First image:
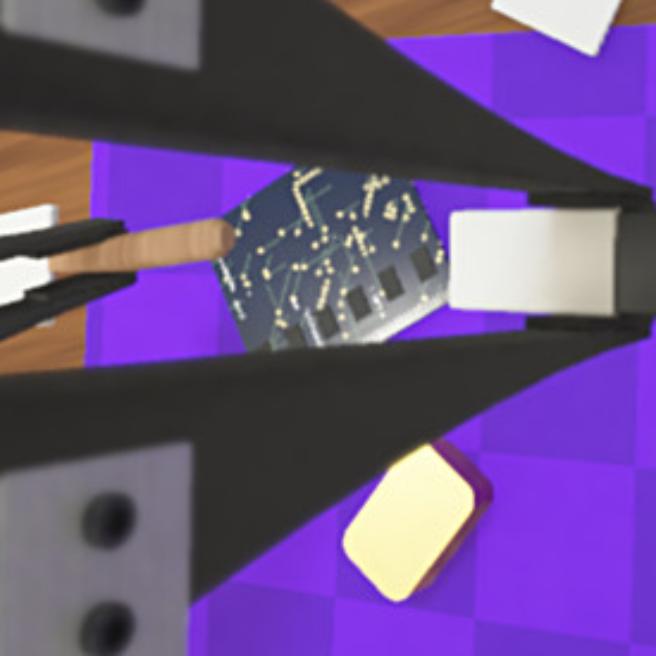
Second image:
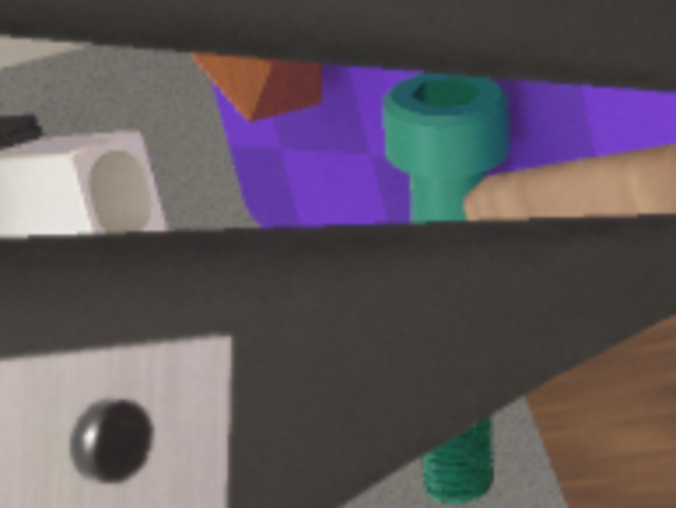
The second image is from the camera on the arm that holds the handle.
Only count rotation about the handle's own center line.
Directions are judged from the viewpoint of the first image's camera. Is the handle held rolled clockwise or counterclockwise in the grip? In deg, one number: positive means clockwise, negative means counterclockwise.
20
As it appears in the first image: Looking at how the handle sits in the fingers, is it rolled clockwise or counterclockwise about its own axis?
Clockwise
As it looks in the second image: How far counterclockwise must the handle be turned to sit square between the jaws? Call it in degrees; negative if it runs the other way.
-20
